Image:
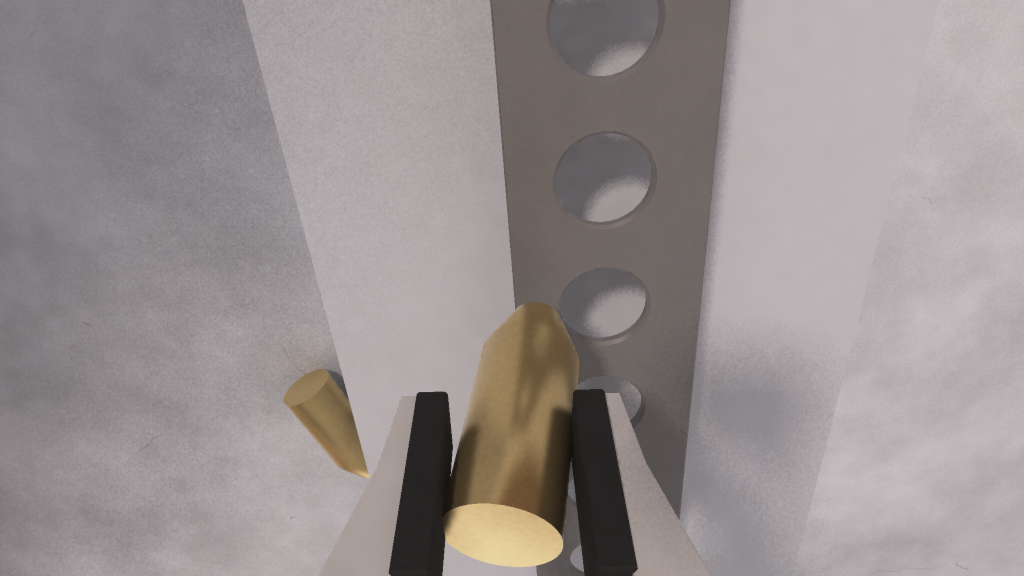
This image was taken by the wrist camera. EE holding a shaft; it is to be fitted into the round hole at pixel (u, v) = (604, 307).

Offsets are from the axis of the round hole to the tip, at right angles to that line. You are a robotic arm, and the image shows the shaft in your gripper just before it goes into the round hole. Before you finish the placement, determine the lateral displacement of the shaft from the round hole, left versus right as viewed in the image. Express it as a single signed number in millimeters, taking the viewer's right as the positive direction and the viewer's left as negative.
-16.7 mm
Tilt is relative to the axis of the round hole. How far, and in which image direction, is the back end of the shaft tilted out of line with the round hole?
11.2° to the left
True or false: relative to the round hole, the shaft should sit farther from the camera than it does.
True
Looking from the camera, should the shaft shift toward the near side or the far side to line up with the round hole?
Far side
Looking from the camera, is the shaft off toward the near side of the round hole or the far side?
Near side
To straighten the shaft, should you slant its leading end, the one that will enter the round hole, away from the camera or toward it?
away
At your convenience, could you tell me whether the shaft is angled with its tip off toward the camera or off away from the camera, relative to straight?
Toward
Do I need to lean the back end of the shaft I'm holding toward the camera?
Yes.
